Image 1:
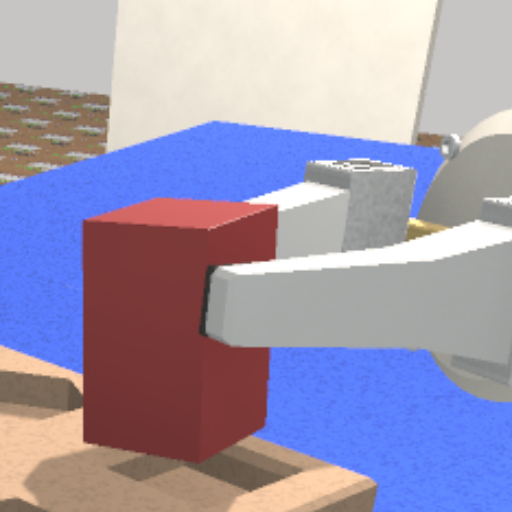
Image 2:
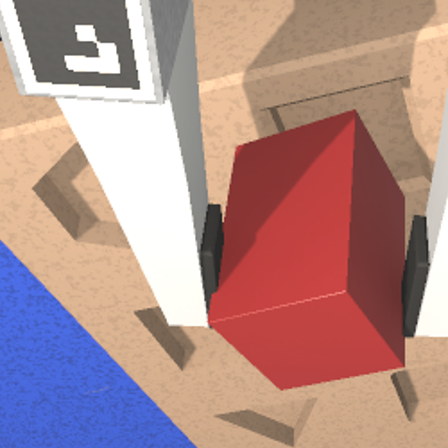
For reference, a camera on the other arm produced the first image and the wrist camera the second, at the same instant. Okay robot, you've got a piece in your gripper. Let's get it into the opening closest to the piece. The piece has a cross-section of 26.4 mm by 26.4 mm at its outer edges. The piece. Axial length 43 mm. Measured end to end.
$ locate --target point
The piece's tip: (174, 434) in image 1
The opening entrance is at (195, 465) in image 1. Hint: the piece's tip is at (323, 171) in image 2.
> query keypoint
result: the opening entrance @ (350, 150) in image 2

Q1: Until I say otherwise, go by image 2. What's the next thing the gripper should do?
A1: Tilt the piece's tail end 5° right and 2° closer to the camera, pivoting on its leading end. Twist it 10° clockwise, as seen from its tail end. Move the piece 6 mm right and 1 mm closer to the camera. Then guide it straight in.

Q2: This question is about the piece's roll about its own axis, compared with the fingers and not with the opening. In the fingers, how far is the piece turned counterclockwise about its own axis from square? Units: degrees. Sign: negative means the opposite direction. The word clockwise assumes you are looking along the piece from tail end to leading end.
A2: 28
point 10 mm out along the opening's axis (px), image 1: (201, 417)
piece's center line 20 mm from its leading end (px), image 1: (177, 334)
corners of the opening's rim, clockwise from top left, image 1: (100, 460), (188, 431), (292, 469), (204, 503)
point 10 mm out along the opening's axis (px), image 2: (353, 184)
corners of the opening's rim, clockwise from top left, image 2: (269, 116), (400, 85), (424, 182), (308, 206)
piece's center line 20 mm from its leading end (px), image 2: (317, 246)
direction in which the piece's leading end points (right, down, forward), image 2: [0.02, -0.84, 0.55]
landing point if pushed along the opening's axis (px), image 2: (322, 157)
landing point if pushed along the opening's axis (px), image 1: (172, 456)

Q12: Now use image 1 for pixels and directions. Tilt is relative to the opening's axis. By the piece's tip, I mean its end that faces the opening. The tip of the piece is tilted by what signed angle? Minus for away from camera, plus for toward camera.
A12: +2°

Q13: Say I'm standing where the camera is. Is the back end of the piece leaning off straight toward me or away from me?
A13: Away
